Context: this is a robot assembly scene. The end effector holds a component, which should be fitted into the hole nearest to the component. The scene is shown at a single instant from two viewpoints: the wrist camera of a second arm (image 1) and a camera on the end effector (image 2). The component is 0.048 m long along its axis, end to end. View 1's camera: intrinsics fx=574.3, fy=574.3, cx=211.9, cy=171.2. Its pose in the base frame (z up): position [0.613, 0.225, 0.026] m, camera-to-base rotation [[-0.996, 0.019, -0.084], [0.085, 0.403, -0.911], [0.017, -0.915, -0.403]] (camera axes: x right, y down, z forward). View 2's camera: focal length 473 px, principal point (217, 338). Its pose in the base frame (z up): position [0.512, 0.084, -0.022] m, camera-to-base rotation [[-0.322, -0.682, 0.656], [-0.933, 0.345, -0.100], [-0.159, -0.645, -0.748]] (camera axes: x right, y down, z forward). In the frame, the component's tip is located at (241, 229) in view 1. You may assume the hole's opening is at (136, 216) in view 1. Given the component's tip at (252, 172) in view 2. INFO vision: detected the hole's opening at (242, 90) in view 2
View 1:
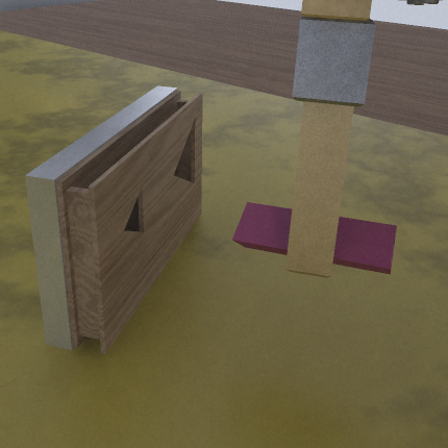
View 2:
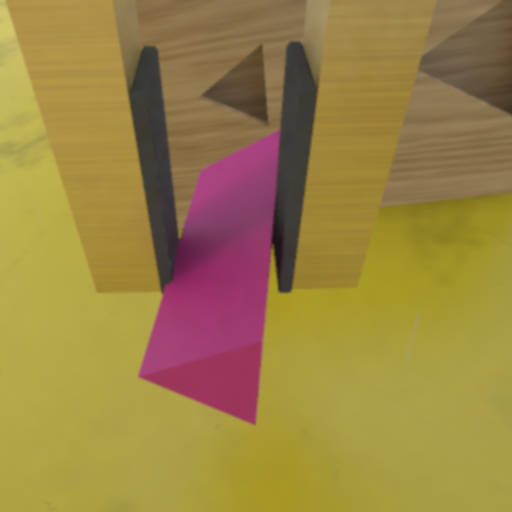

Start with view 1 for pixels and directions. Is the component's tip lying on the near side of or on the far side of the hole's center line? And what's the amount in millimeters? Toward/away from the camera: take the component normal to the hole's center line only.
Far side, 2 mm
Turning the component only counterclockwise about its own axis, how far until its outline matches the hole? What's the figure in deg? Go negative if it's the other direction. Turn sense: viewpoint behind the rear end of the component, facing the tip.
8
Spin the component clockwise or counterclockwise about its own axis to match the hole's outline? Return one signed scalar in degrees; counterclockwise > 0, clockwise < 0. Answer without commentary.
8
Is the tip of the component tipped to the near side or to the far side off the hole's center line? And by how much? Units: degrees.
Far side, 5°
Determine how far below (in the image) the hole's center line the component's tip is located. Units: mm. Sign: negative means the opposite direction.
-1
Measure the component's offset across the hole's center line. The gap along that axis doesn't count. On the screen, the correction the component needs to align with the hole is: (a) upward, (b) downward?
(b) downward
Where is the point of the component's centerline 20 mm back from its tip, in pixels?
(300, 240)
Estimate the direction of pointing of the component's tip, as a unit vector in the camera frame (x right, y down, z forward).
[-0.93, -0.13, 0.34]
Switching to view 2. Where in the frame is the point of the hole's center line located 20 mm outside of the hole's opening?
(242, 131)
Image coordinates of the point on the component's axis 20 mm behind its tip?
(241, 237)
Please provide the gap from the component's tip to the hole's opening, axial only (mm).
37 mm
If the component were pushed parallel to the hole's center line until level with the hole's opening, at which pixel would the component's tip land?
(251, 88)
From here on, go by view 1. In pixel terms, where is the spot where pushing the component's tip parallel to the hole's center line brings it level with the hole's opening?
(139, 213)
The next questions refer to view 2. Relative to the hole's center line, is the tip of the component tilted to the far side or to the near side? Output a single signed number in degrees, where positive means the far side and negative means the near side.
1
